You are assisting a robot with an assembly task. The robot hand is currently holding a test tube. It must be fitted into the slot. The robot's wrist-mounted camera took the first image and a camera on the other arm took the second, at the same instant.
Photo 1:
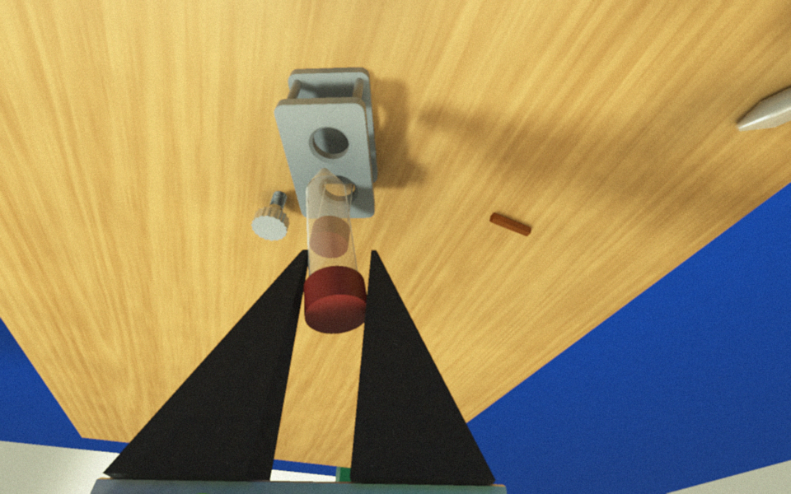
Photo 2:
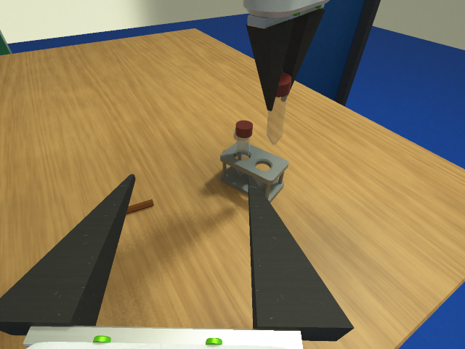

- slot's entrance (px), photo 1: (330,145)
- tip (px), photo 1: (324,171)
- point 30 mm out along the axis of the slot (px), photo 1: (322,180)
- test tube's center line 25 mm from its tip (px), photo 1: (327,206)
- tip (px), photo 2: (273,143)
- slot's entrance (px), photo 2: (263,164)
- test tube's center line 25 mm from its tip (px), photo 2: (275,126)
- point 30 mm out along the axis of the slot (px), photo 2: (265,144)
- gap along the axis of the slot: 38.8 mm
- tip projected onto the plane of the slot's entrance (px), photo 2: (269,170)
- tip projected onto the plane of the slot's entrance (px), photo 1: (334,126)
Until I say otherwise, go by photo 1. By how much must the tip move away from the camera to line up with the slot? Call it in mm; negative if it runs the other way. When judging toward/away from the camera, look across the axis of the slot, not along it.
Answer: 12.1
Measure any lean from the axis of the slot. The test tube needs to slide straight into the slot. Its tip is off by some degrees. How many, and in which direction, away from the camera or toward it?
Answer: 6 degrees, away from the camera.
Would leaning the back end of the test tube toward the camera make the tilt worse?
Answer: Yes
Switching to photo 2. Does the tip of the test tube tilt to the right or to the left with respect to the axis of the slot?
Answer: right
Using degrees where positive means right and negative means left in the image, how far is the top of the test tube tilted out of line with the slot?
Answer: -3°
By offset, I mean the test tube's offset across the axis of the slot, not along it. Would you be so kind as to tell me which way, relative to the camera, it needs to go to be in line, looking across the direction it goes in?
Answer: Away from the camera
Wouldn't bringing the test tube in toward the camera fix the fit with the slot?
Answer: No
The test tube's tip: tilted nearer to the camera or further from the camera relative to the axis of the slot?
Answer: further
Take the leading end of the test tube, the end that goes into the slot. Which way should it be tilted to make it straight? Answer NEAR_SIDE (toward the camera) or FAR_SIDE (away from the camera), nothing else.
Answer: NEAR_SIDE
